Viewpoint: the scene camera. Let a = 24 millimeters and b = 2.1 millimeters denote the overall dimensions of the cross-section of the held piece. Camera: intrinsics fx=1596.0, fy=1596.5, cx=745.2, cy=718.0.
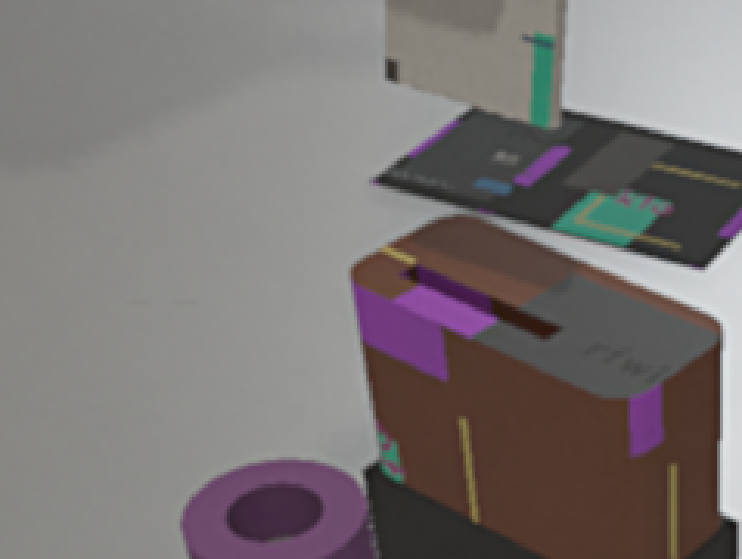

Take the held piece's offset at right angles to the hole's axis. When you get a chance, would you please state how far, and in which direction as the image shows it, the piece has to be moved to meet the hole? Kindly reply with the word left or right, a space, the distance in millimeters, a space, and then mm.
left 1 mm
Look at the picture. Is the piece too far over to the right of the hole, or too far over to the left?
right
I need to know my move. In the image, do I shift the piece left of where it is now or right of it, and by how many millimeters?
Left of it, 1 mm
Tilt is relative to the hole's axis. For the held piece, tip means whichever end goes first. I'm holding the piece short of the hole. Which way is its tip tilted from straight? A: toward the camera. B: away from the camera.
A
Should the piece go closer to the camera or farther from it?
Closer
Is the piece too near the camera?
No
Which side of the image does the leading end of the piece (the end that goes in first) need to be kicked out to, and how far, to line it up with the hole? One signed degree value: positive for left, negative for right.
-7.7°
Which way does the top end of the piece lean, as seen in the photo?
Right
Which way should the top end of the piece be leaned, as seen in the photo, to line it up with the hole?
Left
